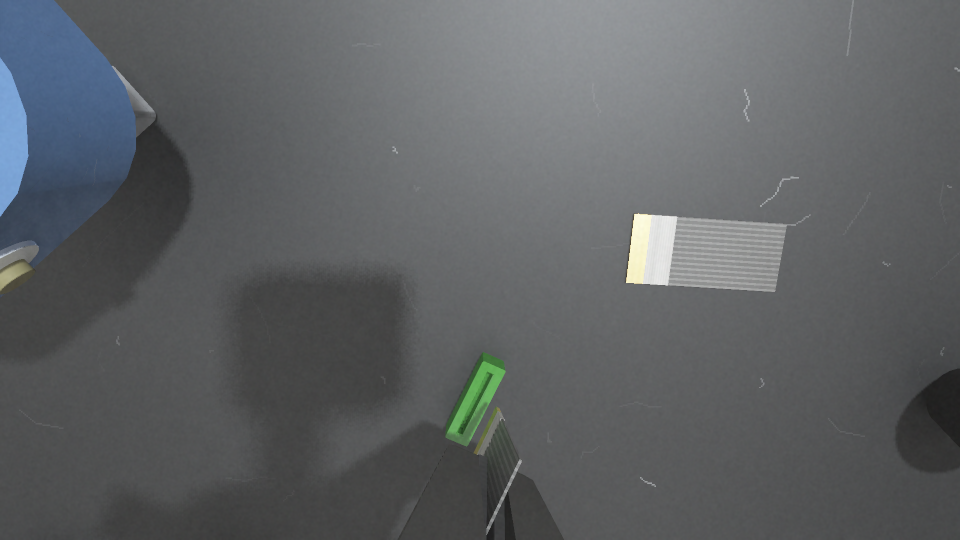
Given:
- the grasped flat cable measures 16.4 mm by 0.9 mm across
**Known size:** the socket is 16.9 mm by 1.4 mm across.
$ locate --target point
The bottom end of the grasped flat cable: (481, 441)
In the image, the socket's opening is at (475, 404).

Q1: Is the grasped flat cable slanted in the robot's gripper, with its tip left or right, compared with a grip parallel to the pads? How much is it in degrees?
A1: 3 degrees right
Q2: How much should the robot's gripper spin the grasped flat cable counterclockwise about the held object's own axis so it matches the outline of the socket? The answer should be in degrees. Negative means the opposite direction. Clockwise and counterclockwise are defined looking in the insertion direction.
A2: 1
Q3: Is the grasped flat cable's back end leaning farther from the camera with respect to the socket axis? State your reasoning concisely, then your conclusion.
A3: Tip at (481, 441)
30 mm back along its center line: (495, 491)
If it were straight, that would be at (484, 524)
The difference has a component of 30.2 px closer to the camera
At about 5.17 px/mm, that's 30.2 / 5.17 = 5.8 mm
Its back end leans asin(5.8 / 30) = 11° that way, so its tip points farther from the camera
=> No
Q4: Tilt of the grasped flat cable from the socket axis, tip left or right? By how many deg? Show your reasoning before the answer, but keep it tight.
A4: Tip at (481, 441)
30 mm back along its center line: (495, 491)
If it were straight, that would be at (484, 524)
The difference has a component of 12.0 px right
At about 5.8 px/mm, that's 12.0 / 5.8 = 2.1 mm
Its back end leans asin(2.1 / 30) = 4° that way, so its tip points left
=> 4 degrees left
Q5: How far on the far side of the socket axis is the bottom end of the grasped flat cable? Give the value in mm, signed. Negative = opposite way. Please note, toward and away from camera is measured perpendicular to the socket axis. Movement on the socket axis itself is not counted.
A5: 3.0
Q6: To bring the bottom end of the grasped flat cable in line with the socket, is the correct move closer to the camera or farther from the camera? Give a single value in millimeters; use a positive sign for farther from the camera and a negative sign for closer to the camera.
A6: -3.0
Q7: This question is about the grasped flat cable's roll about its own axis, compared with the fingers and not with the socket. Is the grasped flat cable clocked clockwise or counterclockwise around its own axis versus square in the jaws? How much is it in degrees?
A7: 0 degrees
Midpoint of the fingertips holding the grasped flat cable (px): (484, 469)
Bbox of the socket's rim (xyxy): [457, 372, 493, 435]
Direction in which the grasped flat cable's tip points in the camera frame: [-0.08, -0.03, 1.00]
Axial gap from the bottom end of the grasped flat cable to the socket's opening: 12.3 mm
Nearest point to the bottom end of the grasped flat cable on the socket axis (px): (475, 428)
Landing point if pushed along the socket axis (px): (480, 416)
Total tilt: 12 degrees
